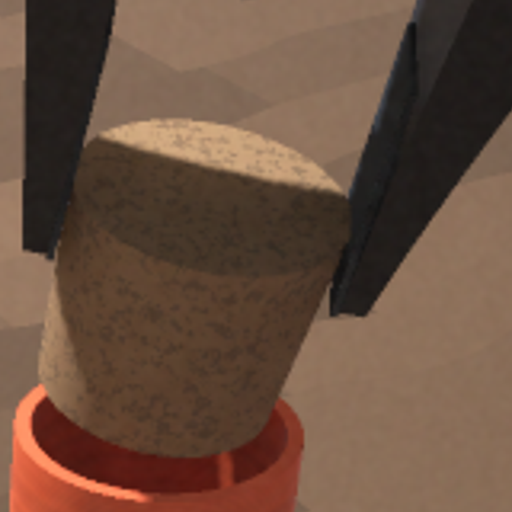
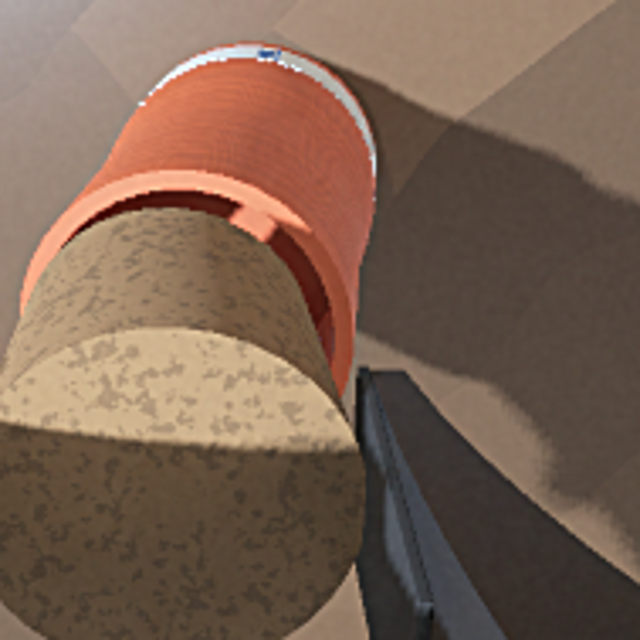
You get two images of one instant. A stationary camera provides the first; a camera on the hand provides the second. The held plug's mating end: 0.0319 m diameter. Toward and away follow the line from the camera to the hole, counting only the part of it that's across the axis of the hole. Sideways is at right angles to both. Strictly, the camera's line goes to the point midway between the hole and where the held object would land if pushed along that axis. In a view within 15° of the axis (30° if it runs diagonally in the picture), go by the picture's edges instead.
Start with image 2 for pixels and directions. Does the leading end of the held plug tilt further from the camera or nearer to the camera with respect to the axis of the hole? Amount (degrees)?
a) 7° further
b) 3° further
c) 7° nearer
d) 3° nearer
d
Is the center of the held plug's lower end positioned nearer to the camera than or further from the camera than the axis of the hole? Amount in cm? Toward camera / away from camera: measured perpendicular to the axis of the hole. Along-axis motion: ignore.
nearer, 0.10 cm
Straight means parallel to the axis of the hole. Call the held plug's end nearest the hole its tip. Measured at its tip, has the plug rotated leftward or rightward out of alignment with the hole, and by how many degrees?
Leftward, 11°
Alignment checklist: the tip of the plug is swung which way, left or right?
left
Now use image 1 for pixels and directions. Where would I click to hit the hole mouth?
[157, 427]
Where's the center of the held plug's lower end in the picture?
[154, 383]
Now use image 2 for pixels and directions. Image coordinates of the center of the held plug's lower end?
[166, 341]
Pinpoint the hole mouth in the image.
[183, 334]
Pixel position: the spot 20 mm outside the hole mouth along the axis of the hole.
[150, 415]
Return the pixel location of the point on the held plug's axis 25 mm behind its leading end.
[164, 484]
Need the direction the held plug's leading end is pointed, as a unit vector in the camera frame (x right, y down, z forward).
[0.00, -0.37, 0.93]
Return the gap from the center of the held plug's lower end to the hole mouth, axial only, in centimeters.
0.56 cm
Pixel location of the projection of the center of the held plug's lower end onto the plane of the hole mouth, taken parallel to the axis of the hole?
[174, 321]
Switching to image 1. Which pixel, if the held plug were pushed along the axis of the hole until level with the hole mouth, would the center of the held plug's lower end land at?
[150, 421]
